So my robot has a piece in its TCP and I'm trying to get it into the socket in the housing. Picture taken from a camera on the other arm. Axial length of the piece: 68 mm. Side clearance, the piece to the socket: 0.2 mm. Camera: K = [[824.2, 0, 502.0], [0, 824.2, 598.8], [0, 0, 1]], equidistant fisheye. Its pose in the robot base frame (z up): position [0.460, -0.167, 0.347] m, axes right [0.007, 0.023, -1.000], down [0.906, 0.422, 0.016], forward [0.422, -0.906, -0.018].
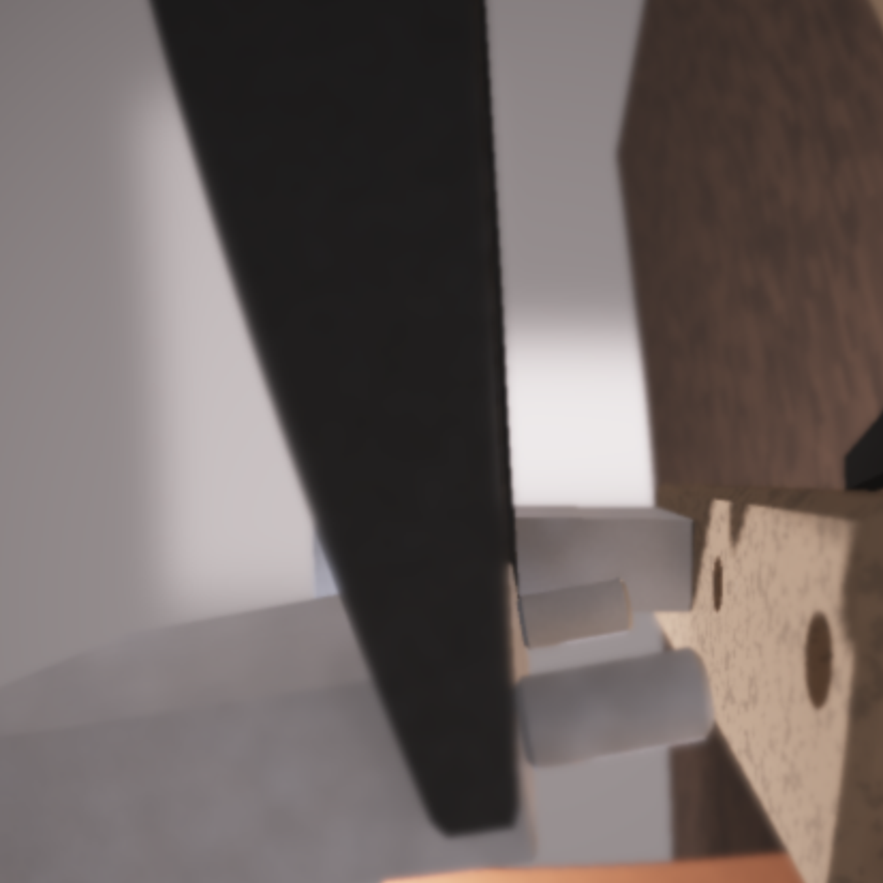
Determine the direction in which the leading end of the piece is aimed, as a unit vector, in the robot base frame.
[-0.17, -0.01, -0.99]

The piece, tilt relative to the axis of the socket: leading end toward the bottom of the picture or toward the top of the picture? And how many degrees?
up, 11°

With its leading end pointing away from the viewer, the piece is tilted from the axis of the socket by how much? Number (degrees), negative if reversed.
2

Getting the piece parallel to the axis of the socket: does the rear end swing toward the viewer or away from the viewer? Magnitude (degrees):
away, 2°

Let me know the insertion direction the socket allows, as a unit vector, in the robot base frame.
[-0.02, 0.11, -0.99]

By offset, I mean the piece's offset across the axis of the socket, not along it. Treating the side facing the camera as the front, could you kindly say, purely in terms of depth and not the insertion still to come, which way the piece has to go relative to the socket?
Toward the front

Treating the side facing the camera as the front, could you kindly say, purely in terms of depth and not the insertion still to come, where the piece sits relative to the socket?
Behind it

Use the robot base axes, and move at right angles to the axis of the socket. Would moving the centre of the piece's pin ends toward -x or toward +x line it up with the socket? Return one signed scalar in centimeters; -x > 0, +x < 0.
0.29

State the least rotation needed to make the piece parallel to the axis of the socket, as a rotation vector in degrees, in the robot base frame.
[7, -9, -1]

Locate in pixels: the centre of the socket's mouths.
(755, 611)

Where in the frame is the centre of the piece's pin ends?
(656, 636)

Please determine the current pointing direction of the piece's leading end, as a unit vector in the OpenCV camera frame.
[0.98, -0.17, -0.05]

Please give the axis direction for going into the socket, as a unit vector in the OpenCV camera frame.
[1.00, 0.01, -0.09]

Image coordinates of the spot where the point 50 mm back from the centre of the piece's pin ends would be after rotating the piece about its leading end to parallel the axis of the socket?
(164, 627)

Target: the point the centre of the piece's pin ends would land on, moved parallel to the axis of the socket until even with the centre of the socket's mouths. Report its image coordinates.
(751, 637)

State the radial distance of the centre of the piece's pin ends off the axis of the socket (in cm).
0.29 cm
